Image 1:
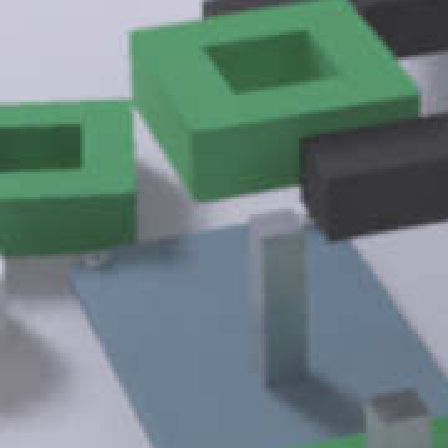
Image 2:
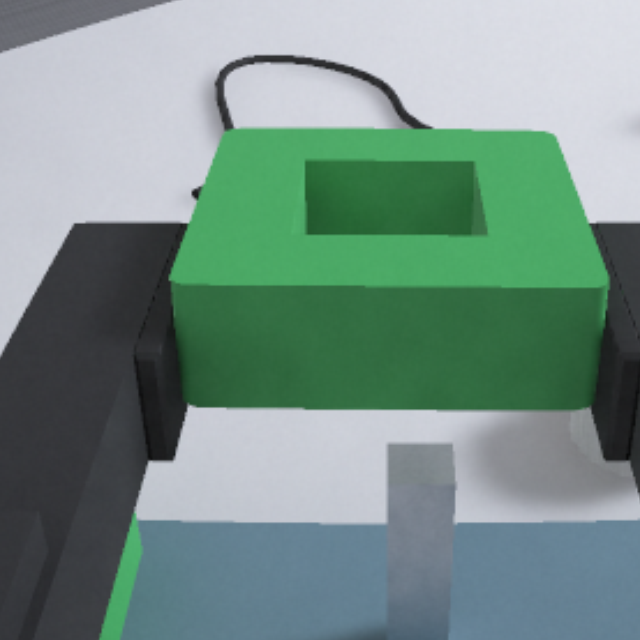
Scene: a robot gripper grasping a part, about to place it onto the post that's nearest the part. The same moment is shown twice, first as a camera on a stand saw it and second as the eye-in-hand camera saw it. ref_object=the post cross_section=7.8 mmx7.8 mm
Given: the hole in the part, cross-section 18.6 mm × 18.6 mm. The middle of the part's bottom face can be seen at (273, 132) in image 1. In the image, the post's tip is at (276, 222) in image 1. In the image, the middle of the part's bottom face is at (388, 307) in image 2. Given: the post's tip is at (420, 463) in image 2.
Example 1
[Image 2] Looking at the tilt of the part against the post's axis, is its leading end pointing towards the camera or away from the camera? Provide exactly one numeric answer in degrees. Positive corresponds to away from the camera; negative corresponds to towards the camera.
0
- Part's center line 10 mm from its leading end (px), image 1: (272, 78)
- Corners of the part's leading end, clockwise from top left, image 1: (129, 100), (344, 64), (423, 164), (195, 206)
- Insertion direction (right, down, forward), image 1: [0.00, 0.89, 0.46]
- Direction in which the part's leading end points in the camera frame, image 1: [0.00, 0.89, 0.45]
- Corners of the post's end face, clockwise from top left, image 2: (386, 443), (452, 443), (456, 484), (386, 484)
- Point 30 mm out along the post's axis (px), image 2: (424, 228)
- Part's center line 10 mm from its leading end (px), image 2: (389, 223)
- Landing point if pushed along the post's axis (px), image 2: (388, 455)
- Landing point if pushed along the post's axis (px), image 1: (275, 234)

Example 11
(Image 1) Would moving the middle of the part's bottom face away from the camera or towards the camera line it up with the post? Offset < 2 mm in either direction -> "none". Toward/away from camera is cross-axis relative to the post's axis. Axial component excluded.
Away

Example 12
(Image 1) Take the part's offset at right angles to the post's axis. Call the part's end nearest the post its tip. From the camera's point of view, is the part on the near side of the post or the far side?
The near side.
